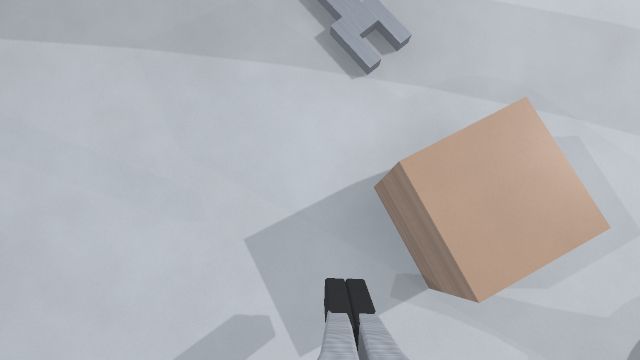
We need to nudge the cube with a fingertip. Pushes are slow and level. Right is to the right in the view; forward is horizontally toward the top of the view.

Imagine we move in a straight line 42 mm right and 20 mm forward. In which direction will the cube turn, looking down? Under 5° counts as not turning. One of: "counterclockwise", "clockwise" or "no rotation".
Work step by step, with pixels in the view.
The push goes from [344, 292] to [449, 240].
In the view, it goes mostly right.
The center of mass is at [471, 204]. Projected to the push's height, it's at [477, 202].
The push's line passes below the center of mass.
Pushing right, below the center of mass, turns it counterclockwise.
Answer: counterclockwise

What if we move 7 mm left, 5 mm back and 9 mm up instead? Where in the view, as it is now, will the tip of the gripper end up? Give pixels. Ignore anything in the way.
[328, 308]

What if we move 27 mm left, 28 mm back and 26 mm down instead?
[277, 354]

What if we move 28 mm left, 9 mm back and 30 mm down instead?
[278, 305]

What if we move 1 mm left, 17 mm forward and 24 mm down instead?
[337, 247]
